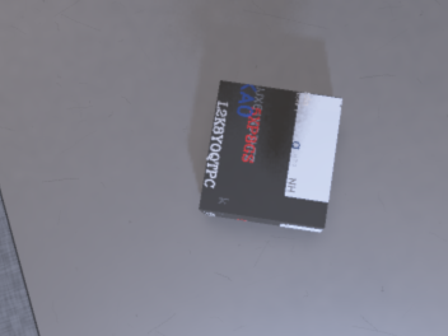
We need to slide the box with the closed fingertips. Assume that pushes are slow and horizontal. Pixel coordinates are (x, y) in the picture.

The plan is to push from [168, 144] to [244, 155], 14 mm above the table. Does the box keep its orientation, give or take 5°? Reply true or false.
true
